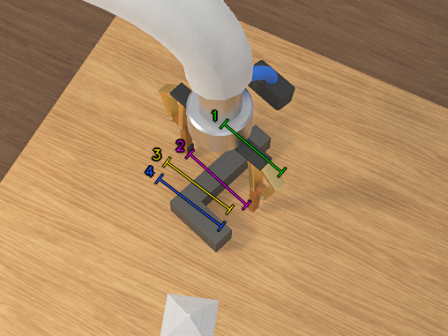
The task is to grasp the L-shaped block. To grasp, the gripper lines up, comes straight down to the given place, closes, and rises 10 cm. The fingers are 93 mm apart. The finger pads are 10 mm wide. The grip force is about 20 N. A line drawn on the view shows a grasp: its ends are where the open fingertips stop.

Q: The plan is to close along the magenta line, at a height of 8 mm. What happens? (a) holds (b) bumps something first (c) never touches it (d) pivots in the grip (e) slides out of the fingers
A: a
